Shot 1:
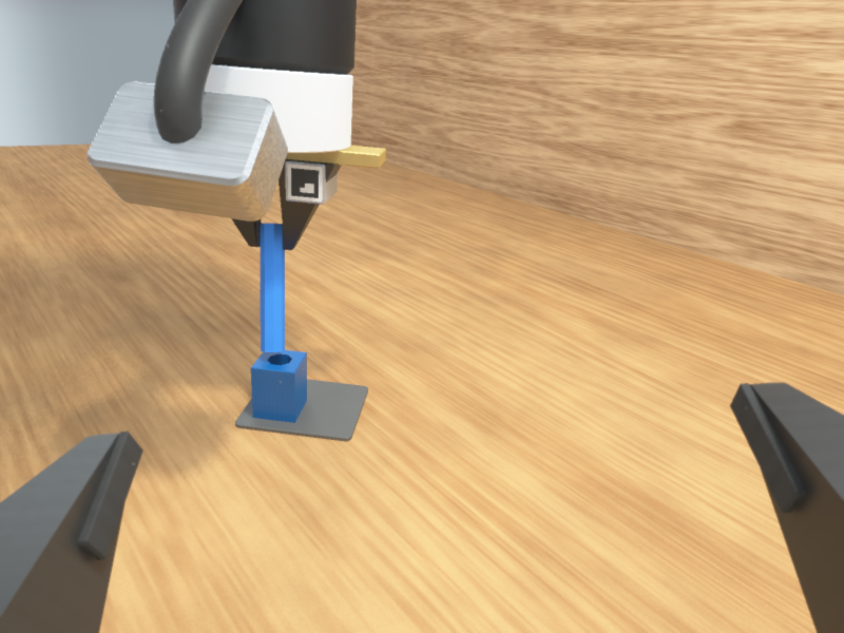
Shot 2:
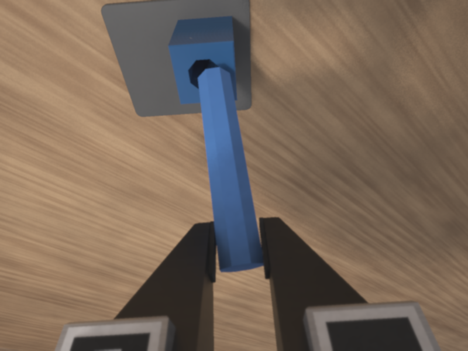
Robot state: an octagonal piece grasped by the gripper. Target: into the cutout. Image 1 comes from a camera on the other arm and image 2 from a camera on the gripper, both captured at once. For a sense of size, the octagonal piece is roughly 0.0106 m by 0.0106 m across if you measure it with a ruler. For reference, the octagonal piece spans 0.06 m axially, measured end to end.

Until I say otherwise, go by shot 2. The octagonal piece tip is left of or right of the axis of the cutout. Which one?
right

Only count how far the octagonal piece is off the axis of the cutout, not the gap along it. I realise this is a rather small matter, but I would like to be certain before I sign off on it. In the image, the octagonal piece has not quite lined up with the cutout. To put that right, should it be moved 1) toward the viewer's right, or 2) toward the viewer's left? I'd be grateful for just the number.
2

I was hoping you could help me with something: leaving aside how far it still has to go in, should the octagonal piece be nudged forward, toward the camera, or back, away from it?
back

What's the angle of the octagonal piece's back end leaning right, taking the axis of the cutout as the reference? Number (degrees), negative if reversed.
9

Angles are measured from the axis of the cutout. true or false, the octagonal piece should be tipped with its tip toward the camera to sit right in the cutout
false

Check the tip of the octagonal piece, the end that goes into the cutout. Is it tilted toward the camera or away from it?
Toward the camera
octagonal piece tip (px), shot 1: (272, 350)
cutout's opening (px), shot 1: (279, 359)
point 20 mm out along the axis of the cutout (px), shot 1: (278, 321)
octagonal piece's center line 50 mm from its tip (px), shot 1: (272, 246)
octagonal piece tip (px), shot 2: (214, 80)
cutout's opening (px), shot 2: (205, 75)
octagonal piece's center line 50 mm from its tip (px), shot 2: (235, 225)
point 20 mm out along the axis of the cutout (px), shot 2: (202, 105)
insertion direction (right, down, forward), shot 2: [-0.03, -0.70, 0.72]
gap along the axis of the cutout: 4.3 mm
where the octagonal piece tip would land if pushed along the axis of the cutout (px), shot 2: (214, 74)
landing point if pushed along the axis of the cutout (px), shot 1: (272, 358)
